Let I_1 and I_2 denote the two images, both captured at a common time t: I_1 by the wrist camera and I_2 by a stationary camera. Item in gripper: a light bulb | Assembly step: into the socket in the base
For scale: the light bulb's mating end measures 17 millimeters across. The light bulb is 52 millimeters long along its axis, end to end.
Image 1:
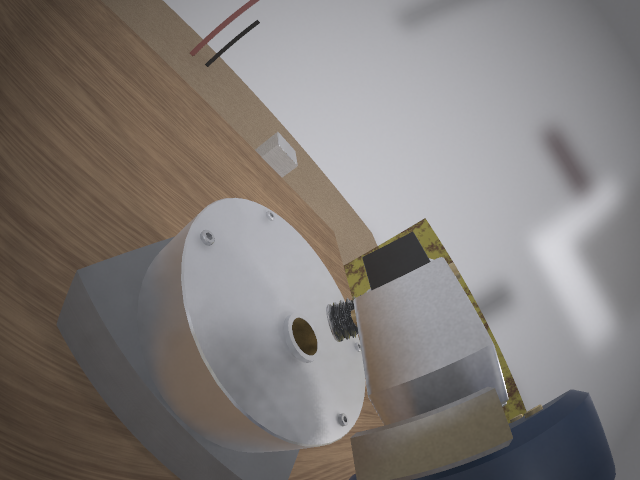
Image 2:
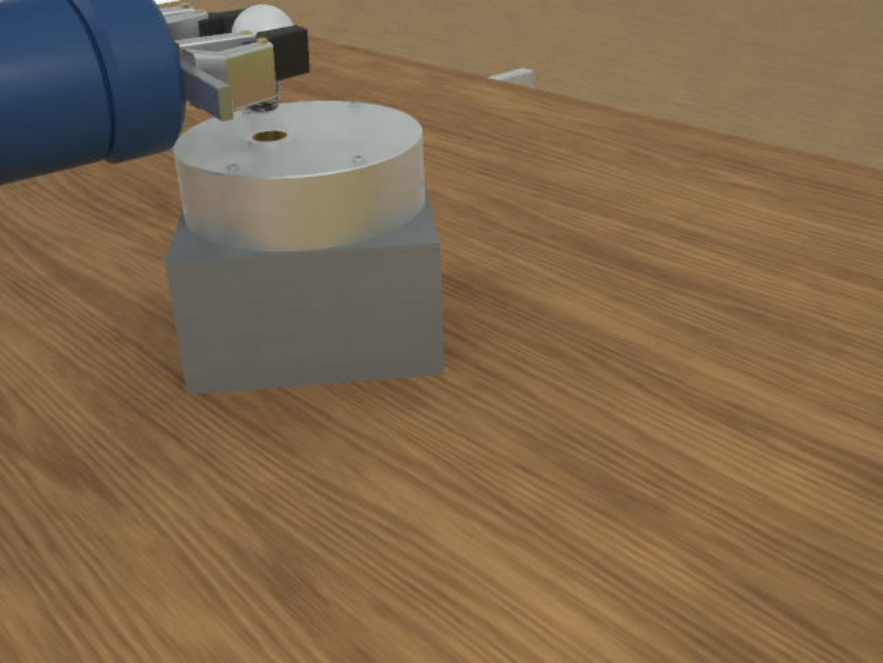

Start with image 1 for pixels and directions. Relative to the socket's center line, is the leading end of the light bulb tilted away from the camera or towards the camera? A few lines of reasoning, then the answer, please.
Leading end at (332, 323)
10 mm back along its center line: (356, 316)
If it were straight, that would be at (353, 313)
The difference has a component of 1.8 px away from the camera
At about 0.82 px/mm, that's 1.8 / 0.82 = 2.2 mm
Its tail end leans asin(2.2 / 10) = 13° that way, so its leading end points towards the camera
Answer: towards
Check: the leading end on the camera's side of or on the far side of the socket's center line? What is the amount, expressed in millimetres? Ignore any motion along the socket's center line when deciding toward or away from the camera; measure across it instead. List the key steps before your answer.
Image 1: leading end at (332, 323), socket at (305, 336)
Image 2: leading end at (262, 105), socket at (269, 136)
Let g be the gap along the axis, d the offset away from image 1's camera, and s the offset downward in image 1
s ≈ -0.4 mm
In image 1 it looks 12.1 mm out along the axis: 0.86 g + 0.51 d = 12.1
In image 2 it looks -1.9 mm across the axis (right is positive): 0.89 d - 0.46 s = -1.9
Solving: g = 15.5 mm, d = -2.3 mm
Answer: 2.3 mm to the camera's side
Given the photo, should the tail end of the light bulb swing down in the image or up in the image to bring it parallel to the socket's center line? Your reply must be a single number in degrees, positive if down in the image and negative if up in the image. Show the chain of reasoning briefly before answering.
Leading end at (332, 323)
10 mm back along its center line: (356, 316)
If it were straight, that would be at (353, 313)
The difference has a component of 4.0 px down in the image
At about 2.48 px/mm, that's 4.0 / 2.48 = 1.6 mm
Its tail end leans asin(1.6 / 10) = 9° that way, so its leading end points up in the image
Answer: -9
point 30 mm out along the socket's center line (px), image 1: (365, 308)
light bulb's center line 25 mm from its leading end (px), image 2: (263, 60)
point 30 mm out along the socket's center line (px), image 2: (262, 77)
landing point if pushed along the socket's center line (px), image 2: (265, 135)
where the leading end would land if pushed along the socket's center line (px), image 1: (302, 336)
